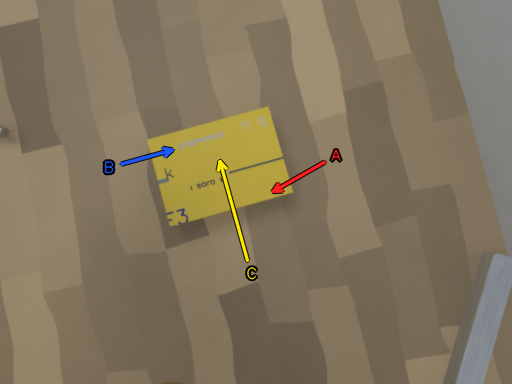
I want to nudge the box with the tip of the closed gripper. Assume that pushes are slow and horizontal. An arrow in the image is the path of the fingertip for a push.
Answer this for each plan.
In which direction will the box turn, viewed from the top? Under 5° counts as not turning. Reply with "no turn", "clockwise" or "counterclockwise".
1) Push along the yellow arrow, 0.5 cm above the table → no turn
